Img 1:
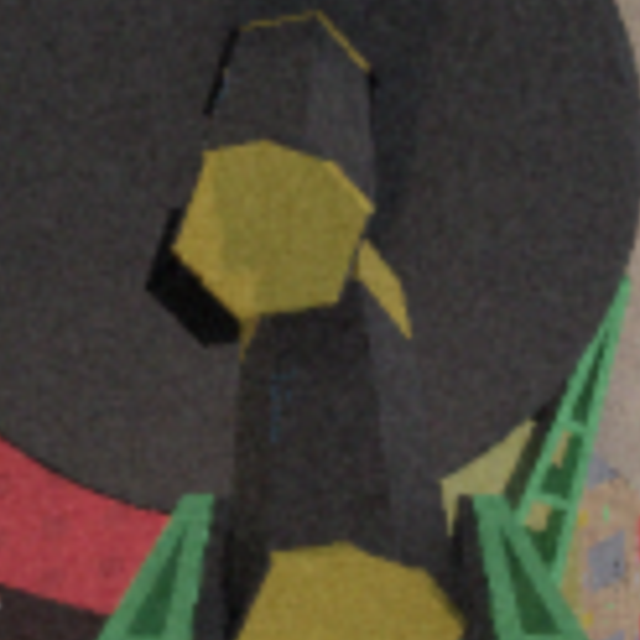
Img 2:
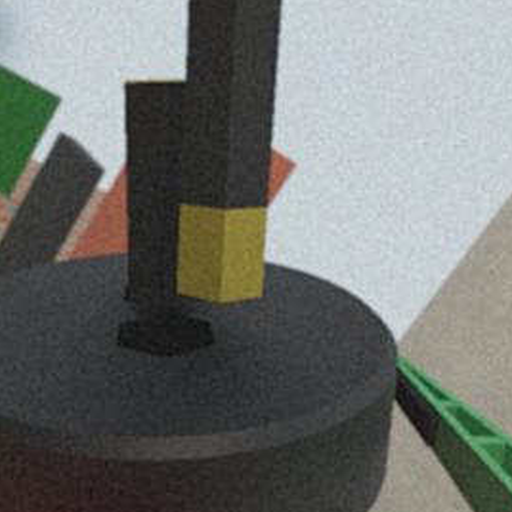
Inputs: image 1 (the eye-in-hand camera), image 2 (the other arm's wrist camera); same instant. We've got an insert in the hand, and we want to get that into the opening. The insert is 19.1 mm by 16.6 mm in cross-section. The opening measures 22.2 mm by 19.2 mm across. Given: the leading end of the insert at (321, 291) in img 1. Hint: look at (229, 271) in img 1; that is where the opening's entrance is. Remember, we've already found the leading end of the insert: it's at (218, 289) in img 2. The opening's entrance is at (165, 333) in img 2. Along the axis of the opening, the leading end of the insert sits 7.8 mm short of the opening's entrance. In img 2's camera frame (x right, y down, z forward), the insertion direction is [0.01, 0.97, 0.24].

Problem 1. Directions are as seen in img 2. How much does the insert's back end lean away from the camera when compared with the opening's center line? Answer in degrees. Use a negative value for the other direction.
1

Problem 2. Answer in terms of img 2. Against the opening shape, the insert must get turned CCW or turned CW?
CCW

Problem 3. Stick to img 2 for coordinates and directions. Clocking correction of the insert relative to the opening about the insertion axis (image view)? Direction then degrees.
CCW 4 deg

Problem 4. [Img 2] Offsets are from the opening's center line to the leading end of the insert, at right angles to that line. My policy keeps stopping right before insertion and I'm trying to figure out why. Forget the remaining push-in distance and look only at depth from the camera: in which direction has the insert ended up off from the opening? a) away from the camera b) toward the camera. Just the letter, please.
a

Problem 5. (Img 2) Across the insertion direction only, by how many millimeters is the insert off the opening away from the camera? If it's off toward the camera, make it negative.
+5 mm

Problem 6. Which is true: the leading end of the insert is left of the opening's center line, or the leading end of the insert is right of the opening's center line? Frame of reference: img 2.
right

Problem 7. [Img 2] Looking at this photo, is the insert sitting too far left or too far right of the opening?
It's sitting too far right.
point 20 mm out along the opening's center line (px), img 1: (216, 334)
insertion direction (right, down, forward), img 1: [-0.01, -0.28, 0.96]
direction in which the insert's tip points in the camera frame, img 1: [-0.05, -0.28, 0.96]
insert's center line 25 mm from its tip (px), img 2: (224, 167)
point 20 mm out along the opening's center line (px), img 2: (164, 237)
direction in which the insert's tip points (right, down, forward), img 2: [-0.03, 0.97, 0.22]
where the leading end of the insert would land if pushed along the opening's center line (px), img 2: (217, 324)
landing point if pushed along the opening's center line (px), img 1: (322, 268)
